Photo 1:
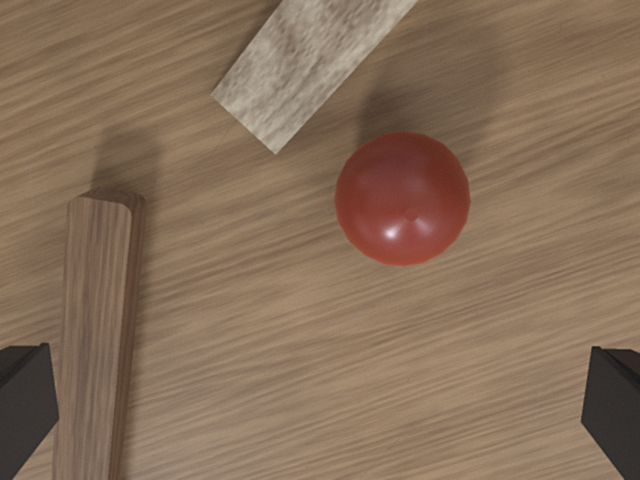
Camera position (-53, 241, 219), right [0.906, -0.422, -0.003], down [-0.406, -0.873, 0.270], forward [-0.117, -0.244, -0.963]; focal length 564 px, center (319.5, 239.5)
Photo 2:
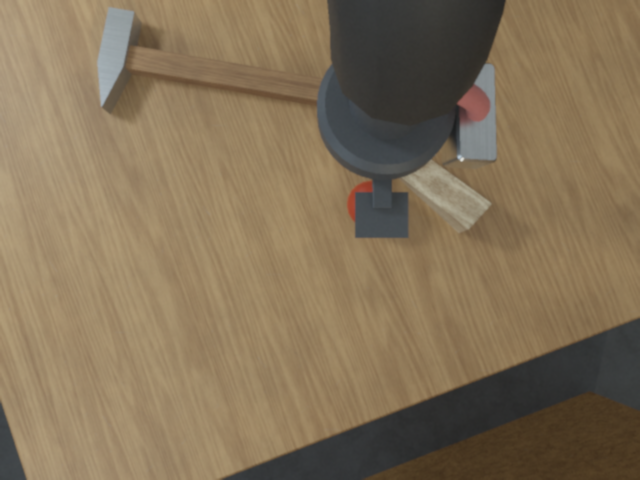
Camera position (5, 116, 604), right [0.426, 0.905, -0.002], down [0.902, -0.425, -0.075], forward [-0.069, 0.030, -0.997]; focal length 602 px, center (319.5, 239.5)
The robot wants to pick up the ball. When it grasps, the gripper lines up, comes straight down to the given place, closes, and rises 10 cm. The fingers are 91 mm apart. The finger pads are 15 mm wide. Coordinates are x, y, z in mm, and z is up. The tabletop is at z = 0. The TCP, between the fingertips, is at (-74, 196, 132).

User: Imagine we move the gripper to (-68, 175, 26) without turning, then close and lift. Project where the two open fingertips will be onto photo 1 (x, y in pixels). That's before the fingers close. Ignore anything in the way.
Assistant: (234, 270) and (486, 272)

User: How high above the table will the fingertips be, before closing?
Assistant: 26 mm

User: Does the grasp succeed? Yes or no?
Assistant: No

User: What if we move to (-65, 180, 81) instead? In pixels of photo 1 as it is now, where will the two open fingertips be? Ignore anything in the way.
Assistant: (207, 318) and (551, 320)
